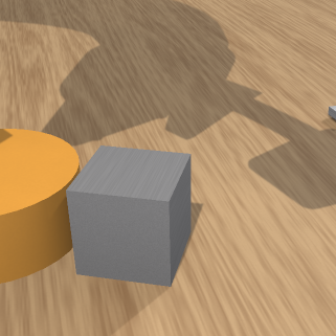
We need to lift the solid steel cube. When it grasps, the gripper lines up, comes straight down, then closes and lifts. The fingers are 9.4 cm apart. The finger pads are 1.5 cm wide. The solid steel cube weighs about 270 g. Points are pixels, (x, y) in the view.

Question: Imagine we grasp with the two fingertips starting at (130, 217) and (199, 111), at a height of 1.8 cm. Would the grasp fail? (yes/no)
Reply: yes
